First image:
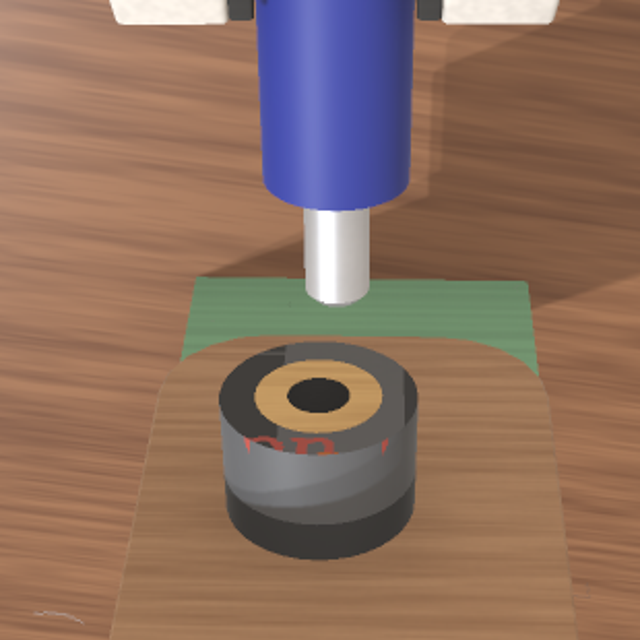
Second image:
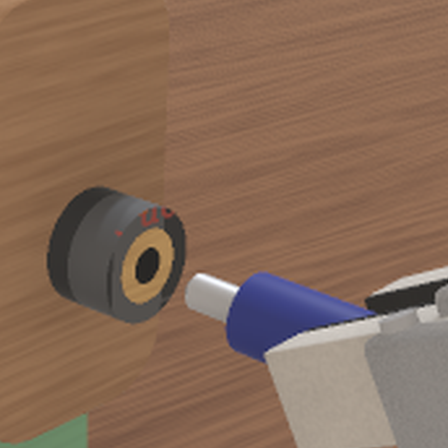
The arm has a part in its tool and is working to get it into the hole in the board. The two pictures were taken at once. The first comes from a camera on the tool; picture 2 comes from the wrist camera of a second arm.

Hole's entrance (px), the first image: (318, 395)
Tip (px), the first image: (337, 295)
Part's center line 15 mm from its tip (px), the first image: (336, 130)
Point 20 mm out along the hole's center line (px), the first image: (315, 193)
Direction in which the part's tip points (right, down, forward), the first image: [-0.01, 0.74, 0.67]
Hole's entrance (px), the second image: (147, 265)
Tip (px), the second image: (193, 289)
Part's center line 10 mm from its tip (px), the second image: (247, 310)
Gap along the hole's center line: 10.4 mm
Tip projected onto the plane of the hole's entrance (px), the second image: (139, 269)
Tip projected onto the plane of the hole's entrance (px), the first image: (338, 395)
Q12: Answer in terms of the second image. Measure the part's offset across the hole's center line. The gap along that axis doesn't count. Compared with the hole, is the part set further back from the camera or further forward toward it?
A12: Further forward
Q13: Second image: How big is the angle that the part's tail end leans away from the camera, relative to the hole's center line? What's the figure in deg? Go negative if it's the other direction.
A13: 0
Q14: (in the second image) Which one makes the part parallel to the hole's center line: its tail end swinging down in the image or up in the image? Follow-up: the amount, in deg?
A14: 1 degree up
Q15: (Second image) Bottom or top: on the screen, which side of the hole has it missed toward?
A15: bottom
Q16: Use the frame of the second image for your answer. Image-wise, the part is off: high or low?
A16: Low
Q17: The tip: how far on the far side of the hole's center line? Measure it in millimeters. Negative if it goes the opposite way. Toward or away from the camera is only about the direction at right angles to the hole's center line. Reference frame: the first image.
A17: 0.0
